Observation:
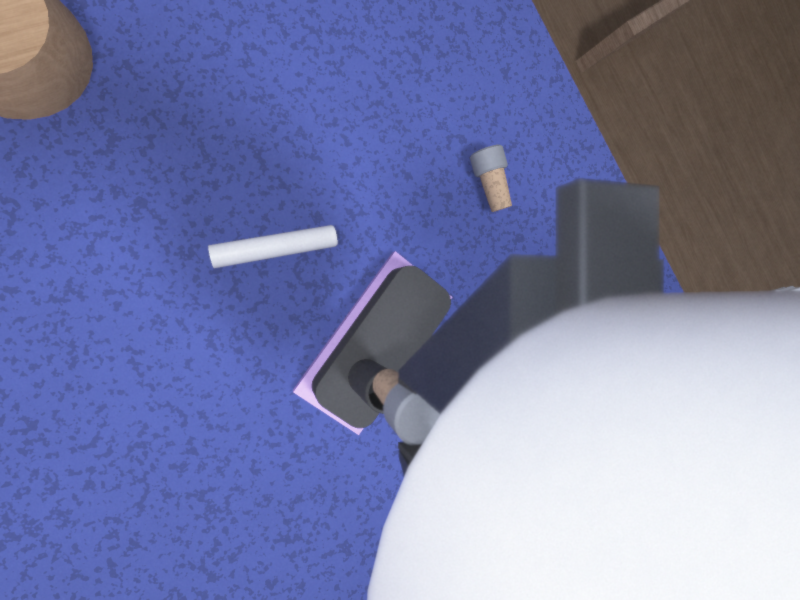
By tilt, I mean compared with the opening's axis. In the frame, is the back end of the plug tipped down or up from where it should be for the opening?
down

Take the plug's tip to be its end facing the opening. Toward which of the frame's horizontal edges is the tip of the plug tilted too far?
Toward the top edge

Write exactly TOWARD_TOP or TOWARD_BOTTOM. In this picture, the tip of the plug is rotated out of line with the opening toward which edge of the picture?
TOWARD_TOP

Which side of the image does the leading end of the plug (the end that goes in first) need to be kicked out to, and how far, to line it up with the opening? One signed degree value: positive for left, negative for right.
-5°

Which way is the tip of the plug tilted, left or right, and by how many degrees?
Left, 5 degrees

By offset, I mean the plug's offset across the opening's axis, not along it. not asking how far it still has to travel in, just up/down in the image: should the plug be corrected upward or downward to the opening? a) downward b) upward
a

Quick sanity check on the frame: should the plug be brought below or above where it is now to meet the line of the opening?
Below
